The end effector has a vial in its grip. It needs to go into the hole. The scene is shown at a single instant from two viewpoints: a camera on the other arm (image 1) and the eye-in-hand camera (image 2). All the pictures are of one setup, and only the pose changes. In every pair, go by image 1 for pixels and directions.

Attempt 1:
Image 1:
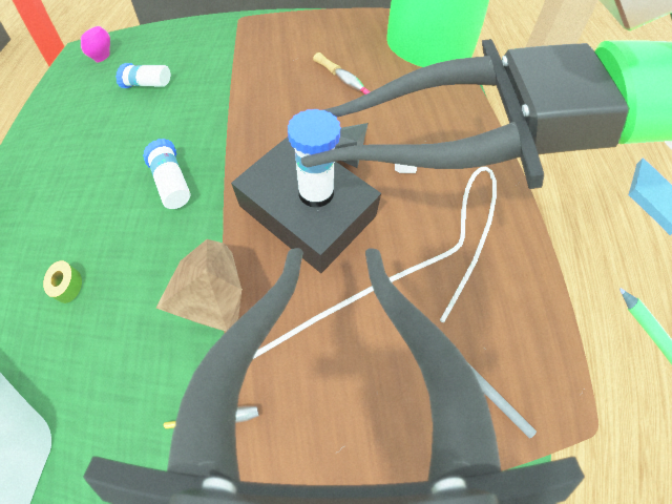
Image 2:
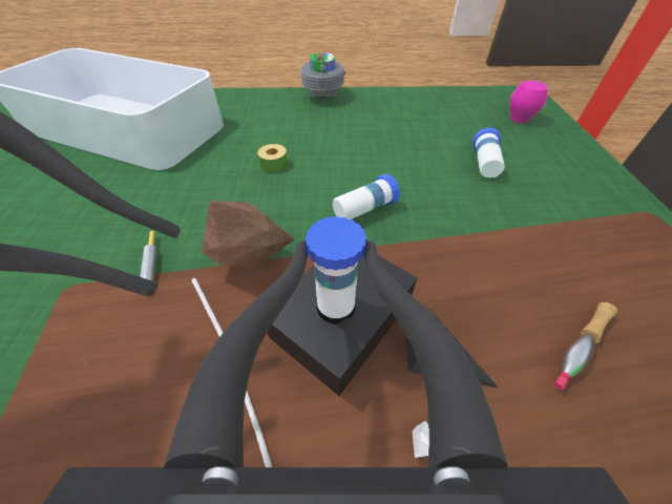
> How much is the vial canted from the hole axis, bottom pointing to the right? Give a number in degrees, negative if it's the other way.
0.0

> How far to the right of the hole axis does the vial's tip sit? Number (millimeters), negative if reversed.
0.0

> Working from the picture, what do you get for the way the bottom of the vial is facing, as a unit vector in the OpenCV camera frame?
[-0.02, 0.40, 0.91]

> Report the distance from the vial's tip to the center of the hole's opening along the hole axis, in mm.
4.4

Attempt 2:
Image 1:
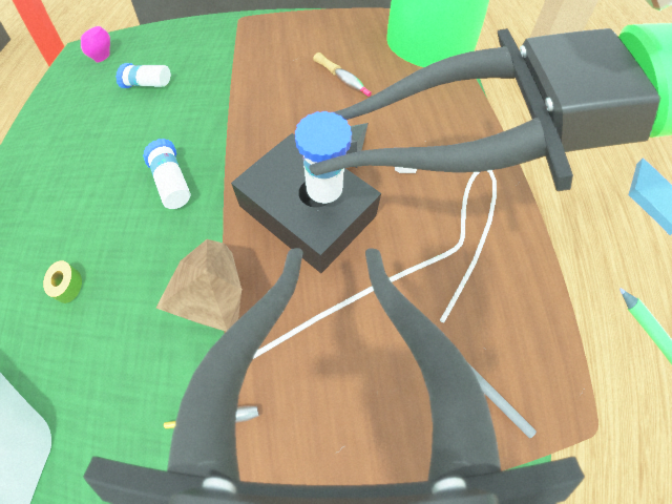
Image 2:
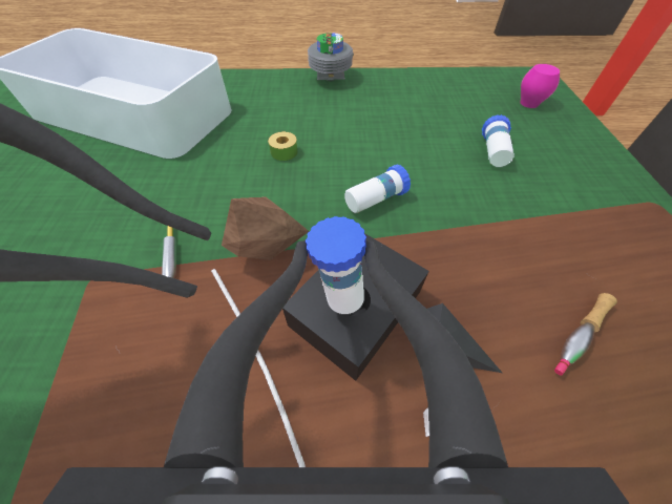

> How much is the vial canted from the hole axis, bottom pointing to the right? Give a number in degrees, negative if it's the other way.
+0.8

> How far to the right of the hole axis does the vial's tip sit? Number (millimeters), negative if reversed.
+4.9

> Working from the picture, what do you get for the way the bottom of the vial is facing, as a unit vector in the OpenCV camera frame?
[-0.01, 0.30, 0.95]

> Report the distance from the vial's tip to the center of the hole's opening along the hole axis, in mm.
11.4

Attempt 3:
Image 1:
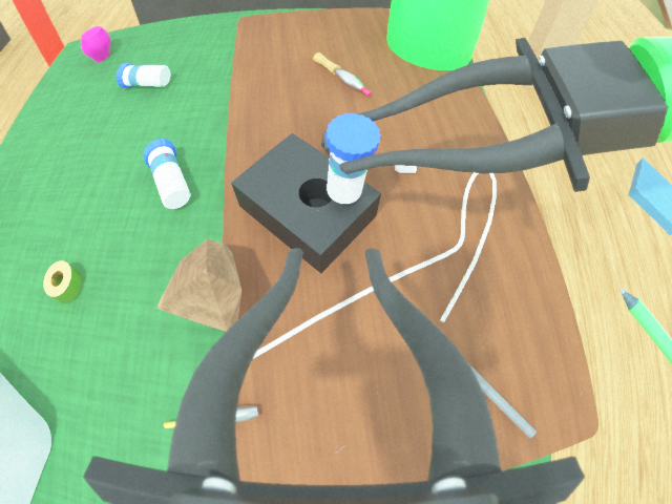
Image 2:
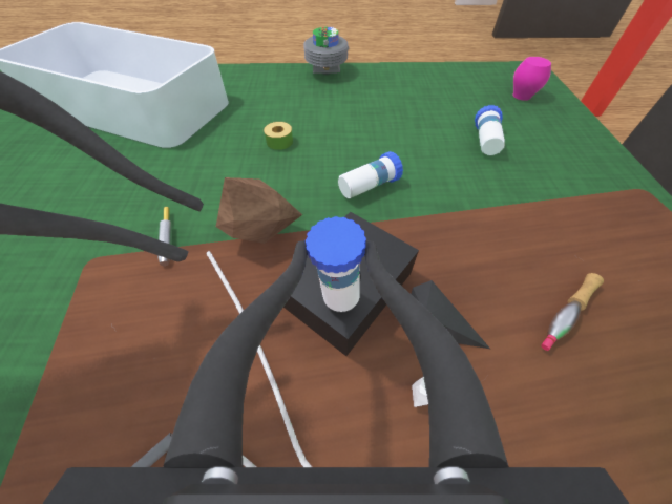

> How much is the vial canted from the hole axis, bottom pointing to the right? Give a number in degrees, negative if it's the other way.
-2.5

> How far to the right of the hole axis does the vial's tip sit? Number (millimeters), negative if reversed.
+16.5

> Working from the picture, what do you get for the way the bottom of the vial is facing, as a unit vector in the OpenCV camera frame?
[-0.06, 0.34, 0.94]

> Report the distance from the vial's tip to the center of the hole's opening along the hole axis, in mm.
6.3

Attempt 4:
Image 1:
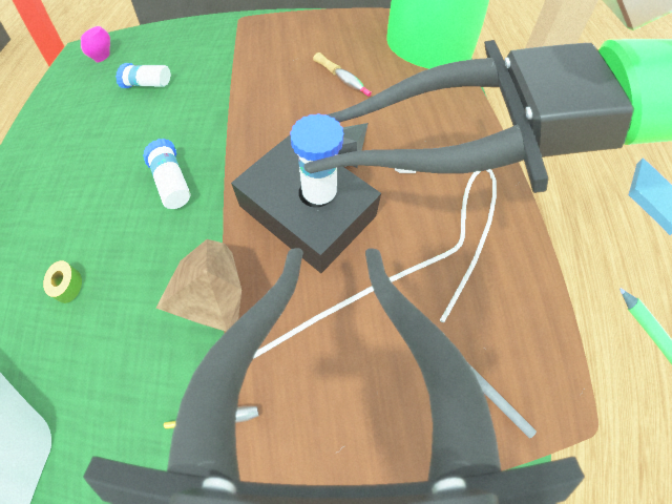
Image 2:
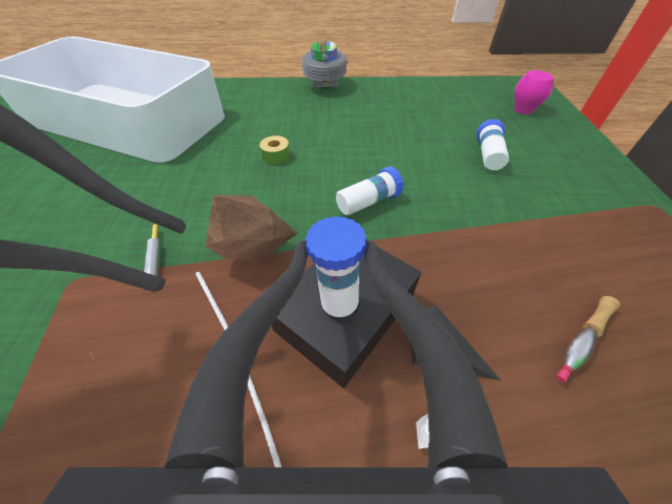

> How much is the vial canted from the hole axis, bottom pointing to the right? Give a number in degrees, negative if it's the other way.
+0.7

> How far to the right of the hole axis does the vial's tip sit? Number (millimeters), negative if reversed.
+2.0

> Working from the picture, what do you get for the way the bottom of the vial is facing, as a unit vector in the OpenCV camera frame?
[-0.01, 0.36, 0.93]

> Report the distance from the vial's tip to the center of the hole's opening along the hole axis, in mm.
3.0
